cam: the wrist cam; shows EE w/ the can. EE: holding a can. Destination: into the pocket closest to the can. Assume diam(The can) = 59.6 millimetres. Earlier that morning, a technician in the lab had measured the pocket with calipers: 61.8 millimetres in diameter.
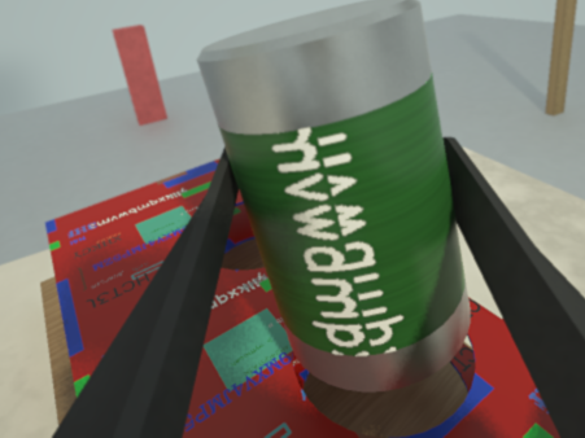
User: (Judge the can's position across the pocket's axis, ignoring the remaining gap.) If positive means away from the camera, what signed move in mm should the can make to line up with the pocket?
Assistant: +0.9 mm

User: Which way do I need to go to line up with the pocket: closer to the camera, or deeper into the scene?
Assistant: Deeper into the scene.

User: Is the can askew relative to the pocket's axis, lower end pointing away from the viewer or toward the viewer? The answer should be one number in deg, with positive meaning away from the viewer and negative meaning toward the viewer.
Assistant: -3

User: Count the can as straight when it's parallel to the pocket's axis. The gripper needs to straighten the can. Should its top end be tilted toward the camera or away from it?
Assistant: toward

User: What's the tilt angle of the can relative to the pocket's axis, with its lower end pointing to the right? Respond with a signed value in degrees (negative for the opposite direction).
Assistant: +8

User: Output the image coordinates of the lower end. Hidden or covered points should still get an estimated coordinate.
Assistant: [376, 314]

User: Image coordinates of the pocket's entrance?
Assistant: [380, 344]

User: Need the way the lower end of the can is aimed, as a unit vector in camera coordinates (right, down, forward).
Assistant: [0.24, 0.92, 0.30]

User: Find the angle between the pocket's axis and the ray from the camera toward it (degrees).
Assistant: 41°

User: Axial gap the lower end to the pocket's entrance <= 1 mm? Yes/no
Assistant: No

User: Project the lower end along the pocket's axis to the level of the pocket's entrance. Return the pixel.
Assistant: [378, 347]
